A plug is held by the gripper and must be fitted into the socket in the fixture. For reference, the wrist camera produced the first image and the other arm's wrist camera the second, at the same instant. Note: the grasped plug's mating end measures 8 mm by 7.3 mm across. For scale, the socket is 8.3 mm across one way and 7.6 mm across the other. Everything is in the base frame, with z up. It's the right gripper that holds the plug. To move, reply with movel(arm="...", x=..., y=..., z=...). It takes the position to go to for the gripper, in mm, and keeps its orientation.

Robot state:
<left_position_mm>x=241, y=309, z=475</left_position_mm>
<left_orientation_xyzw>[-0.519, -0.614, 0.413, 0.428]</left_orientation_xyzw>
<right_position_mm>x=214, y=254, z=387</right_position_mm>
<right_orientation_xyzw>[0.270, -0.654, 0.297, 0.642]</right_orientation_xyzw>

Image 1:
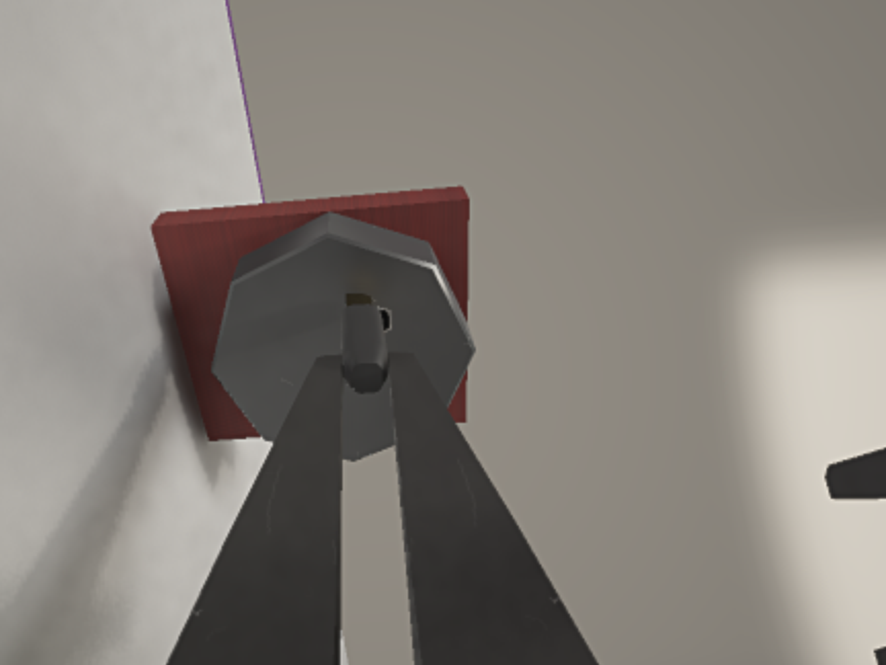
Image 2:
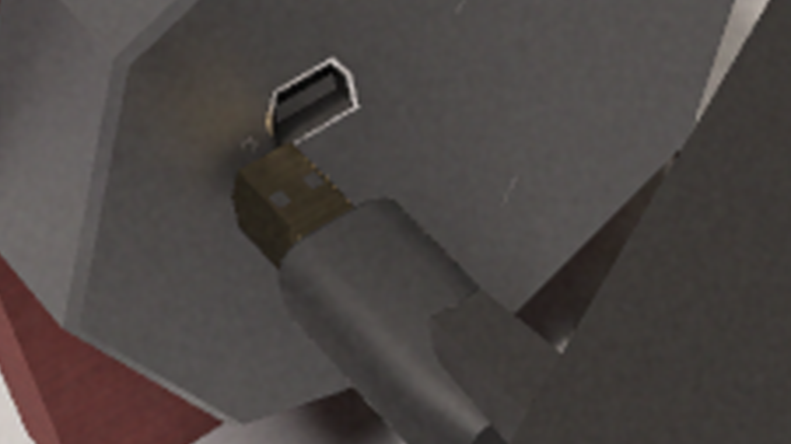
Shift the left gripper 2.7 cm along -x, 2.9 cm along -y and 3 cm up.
movel(arm="left", x=214, y=280, z=505)
